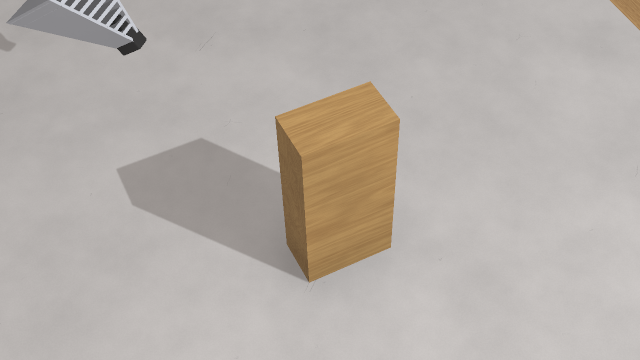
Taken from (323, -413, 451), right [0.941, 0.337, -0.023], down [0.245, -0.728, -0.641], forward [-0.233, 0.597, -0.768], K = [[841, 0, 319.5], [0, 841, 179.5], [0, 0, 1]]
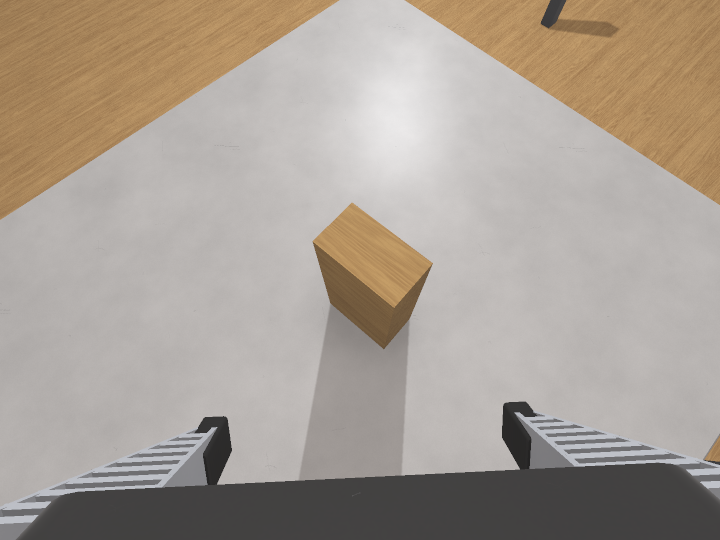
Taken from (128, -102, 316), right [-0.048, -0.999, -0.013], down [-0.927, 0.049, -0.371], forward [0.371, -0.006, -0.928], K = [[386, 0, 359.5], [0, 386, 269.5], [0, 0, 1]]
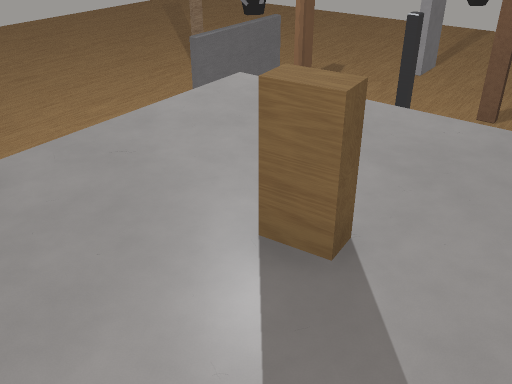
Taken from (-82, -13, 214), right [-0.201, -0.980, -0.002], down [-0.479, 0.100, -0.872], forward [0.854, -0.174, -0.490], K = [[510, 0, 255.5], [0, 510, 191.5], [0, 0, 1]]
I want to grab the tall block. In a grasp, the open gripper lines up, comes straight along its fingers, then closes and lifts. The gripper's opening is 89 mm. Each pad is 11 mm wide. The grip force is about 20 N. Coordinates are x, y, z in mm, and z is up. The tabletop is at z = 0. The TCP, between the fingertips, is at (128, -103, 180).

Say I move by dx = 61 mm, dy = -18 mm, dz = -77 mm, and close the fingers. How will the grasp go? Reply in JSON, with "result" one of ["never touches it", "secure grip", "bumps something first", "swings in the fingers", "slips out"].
{"result": "slips out"}

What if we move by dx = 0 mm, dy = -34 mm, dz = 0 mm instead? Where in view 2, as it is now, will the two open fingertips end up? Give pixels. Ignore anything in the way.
(333, 428) and (603, 415)

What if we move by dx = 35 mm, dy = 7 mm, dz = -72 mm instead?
(265, 359) and (432, 351)

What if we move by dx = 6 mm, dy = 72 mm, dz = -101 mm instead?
(162, 425) and (317, 417)

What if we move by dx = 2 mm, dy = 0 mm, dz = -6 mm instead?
(236, 427) and (495, 415)
